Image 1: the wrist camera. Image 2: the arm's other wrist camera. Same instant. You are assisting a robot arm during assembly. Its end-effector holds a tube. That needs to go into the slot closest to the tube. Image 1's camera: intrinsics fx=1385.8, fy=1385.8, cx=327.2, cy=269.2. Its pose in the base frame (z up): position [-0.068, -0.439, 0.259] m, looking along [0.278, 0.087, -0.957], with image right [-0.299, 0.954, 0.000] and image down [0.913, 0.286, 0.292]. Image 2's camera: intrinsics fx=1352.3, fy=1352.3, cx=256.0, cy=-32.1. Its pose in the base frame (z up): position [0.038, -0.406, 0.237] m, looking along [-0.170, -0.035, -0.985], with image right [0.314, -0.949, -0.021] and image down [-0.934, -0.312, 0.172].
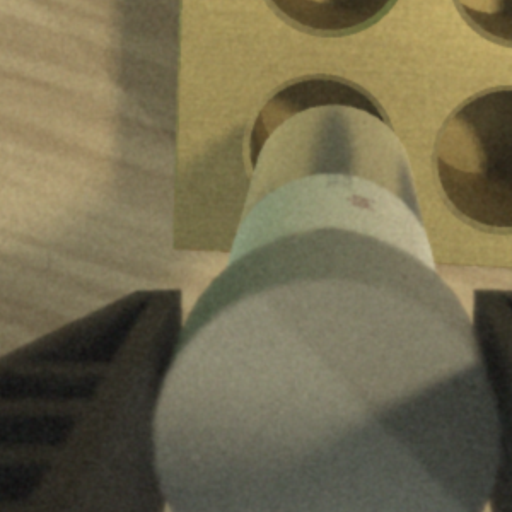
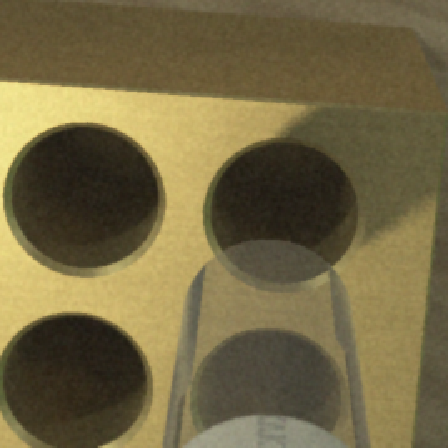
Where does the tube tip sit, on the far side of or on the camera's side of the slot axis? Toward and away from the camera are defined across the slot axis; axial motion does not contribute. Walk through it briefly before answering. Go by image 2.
Image 2: leading end at [267, 316], slot at [284, 216]
Image 1: leading end at [333, 182], slot at [319, 150]
Let g be the gap along the axis, d the offset away from image 2's camera, and s the offset to the right in image 2
s ≈ -2.0 mm
In image 2 it looks 11.9 mm out along the axis: 0.35 g + 0.94 d + 0.01 s = 11.9
In image 1 it looks 4.1 mm out along the axis: 0.21 g - 0.98 d + 0.03 s = 4.1
Solving: g = 28.9 mm, d = 1.9 mm
=> Far side
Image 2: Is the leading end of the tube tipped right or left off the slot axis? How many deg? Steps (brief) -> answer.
Leading end at [267, 316]
20 mm back along its center line: [266, 399]
If it were straight, that would be at [265, 397]
The difference has a component of 1.8 px right
At about 9.45 px/mm, that's 1.8 / 9.45 = 0.2 mm
Its back end leans asin(0.2 / 20) = 1° that way, so its leading end points left
=> Left, 1 degree
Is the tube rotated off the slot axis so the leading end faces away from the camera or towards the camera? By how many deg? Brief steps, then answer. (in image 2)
If it were straight, the tube would be seen about 24° from end-on
It's seen about 25° from end-on
Its back end leans 25 - 24 = 1° away from the camera, so its leading end points towards the camera
=> Towards, 1 degree
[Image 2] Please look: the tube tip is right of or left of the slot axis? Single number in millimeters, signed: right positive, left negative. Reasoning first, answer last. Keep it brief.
Leading end at [267, 316], slot at [284, 216]
Gap along the axis ≈ 29.0 mm
Pushed straight in, it lands at [270, 229]
Its miss has a component of 14.1 px left
Scale that way ≈ 7.08 px/mm
Offset = 14.1 / 7.08 = 2.0 mm
=> -2.0
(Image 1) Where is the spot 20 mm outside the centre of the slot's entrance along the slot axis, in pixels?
[318, 181]
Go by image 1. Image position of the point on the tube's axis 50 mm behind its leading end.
[330, 298]
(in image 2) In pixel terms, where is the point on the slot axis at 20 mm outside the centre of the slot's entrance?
[284, 272]
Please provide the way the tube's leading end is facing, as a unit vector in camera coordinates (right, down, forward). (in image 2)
[0.01, -0.18, 0.98]
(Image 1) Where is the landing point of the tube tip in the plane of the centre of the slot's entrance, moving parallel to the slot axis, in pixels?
[332, 137]
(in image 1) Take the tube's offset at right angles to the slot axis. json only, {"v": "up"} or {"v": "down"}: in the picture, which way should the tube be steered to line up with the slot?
{"v": "down"}
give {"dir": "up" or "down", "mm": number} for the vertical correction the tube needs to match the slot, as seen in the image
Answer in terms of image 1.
{"dir": "down", "mm": 2.0}
